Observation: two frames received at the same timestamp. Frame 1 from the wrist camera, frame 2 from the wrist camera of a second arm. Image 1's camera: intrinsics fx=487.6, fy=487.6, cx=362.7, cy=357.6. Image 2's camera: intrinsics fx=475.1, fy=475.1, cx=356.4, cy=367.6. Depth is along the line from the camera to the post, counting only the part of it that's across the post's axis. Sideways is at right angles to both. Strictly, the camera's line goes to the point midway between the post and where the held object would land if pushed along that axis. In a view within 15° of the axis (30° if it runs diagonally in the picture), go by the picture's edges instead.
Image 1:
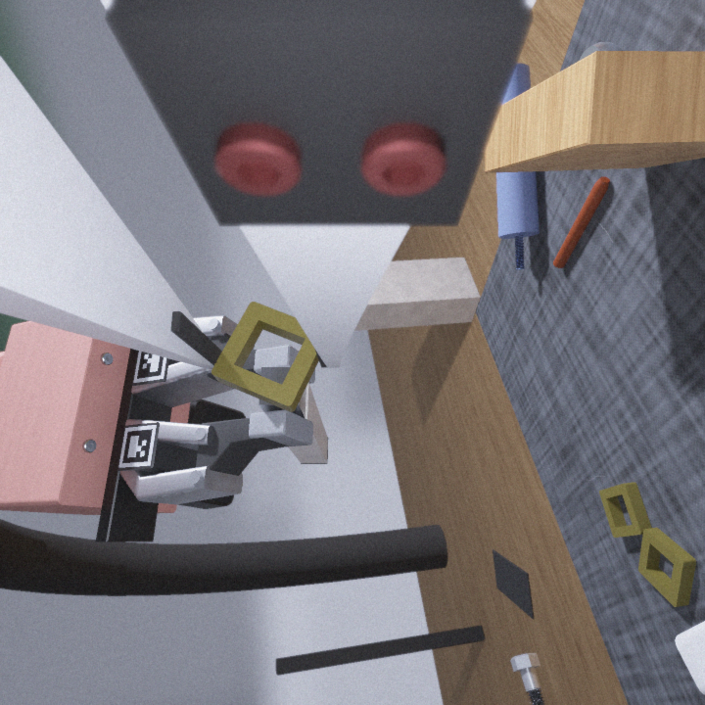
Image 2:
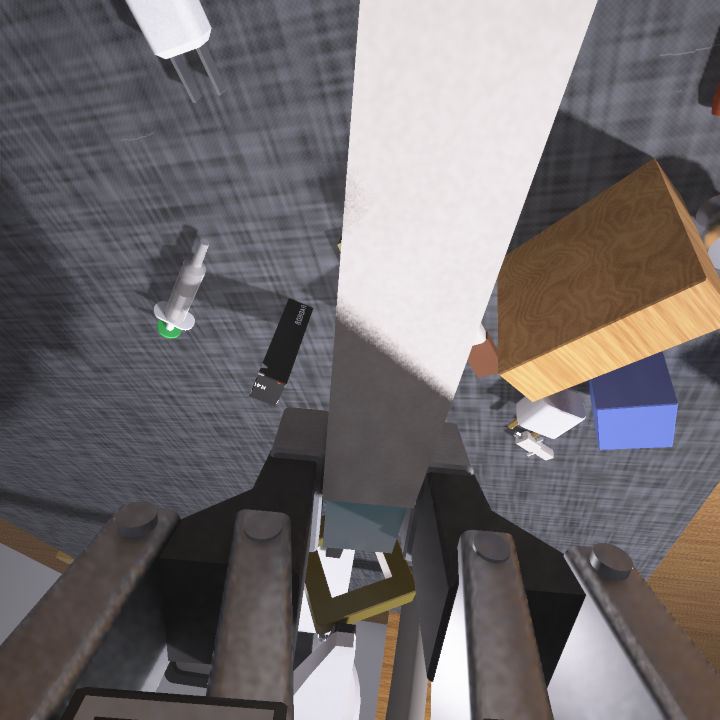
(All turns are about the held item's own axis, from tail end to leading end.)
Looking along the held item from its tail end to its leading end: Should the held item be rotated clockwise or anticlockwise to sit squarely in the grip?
anticlockwise
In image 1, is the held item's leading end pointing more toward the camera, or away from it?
away
